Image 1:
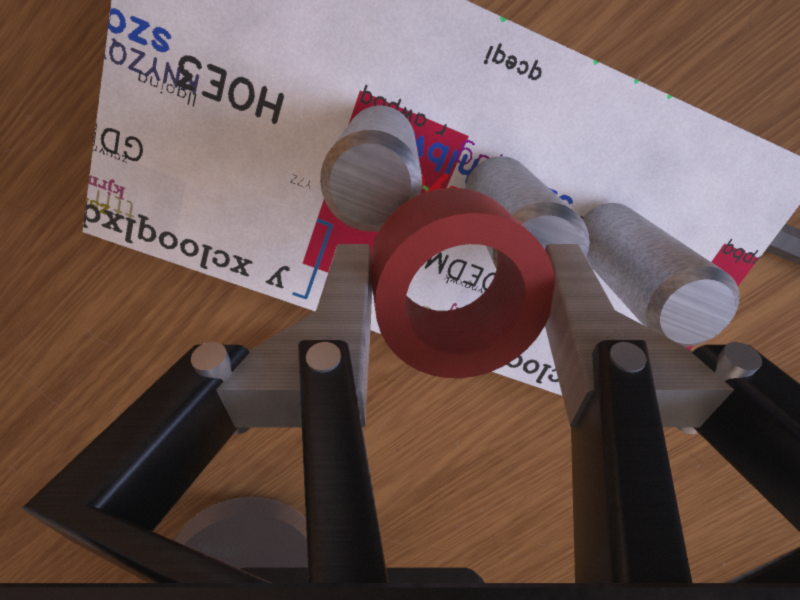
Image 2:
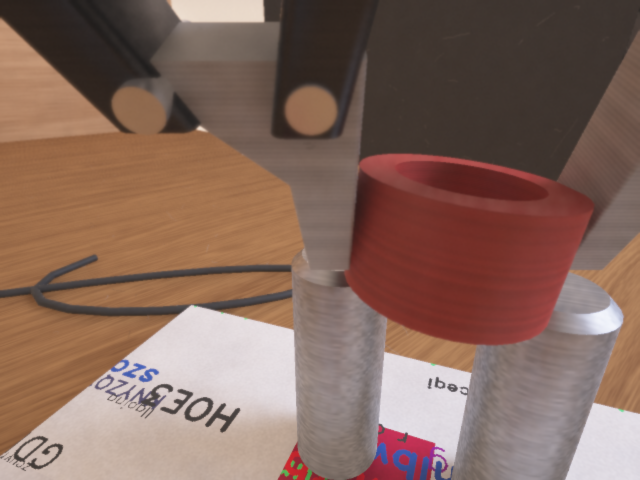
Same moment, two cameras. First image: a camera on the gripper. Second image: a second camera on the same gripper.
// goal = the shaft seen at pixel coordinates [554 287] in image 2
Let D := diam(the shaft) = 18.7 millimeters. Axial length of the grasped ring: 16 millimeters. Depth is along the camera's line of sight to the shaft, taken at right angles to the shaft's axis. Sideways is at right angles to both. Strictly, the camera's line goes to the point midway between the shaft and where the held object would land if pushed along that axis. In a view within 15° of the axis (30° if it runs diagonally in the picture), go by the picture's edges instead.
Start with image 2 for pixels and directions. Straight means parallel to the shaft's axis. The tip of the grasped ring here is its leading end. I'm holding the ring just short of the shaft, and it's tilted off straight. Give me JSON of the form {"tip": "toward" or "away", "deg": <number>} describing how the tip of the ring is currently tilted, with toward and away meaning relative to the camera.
{"tip": "toward", "deg": 3}

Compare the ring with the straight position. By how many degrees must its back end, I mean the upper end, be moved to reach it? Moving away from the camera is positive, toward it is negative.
-3°

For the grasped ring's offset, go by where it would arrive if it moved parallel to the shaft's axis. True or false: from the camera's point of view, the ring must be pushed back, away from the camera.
True

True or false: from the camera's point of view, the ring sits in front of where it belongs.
True

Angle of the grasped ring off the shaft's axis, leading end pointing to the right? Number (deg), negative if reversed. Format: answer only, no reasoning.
-5
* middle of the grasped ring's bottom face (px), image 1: (447, 264)
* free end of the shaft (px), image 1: (543, 252)
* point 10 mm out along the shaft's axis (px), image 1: (558, 273)
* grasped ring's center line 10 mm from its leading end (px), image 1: (458, 285)
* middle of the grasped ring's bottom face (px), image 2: (440, 283)
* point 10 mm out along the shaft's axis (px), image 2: (570, 227)
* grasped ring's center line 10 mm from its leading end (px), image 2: (456, 222)
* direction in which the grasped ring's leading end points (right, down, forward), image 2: [-0.10, 0.91, 0.39]
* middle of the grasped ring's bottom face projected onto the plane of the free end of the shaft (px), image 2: (439, 293)
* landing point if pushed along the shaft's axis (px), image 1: (446, 261)
